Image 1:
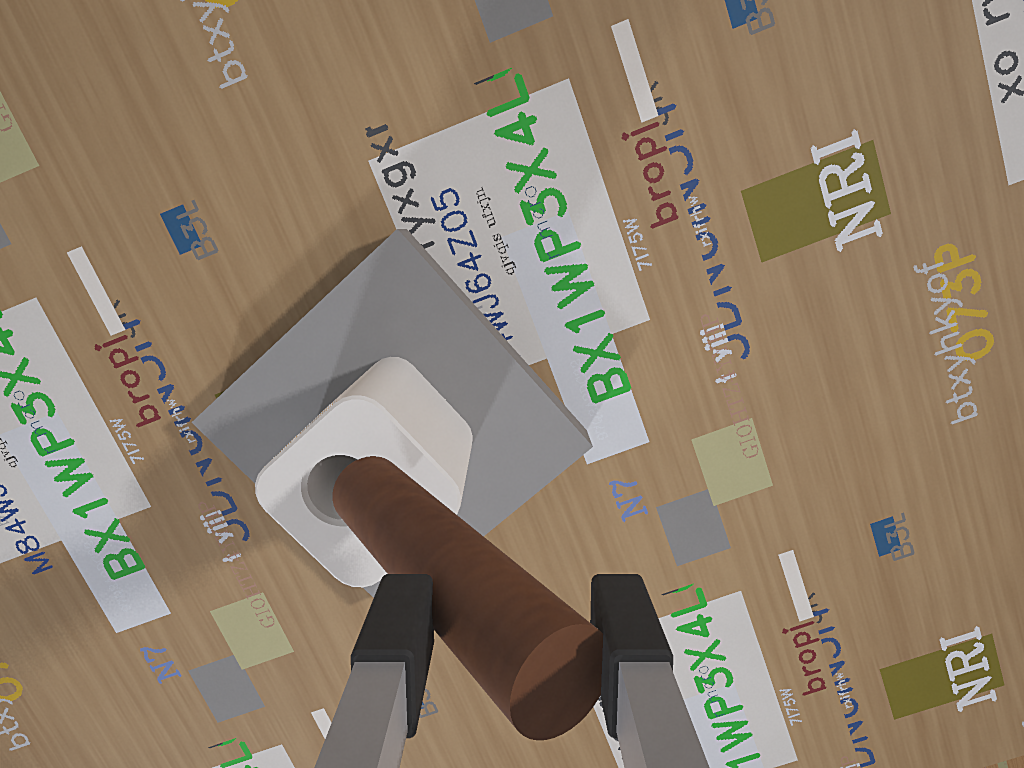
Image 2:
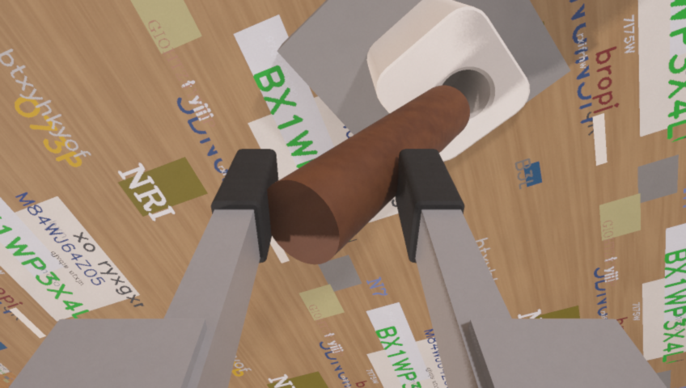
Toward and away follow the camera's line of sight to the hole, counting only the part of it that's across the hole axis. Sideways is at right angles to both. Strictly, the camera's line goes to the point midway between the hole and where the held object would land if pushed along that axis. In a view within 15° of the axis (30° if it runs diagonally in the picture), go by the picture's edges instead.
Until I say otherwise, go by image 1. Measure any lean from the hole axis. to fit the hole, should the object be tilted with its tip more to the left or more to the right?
right

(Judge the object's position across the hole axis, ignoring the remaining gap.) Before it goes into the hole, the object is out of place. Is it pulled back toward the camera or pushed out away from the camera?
Pulled back

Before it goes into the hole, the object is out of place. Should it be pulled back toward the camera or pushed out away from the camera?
Pushed out

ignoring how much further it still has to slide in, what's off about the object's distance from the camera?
it's too close

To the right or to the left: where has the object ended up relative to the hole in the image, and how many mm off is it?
To the right, 5.9 mm

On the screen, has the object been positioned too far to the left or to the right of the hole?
It has been positioned too far to the right.

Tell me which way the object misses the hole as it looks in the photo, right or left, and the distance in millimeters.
Right, 5.9 millimeters
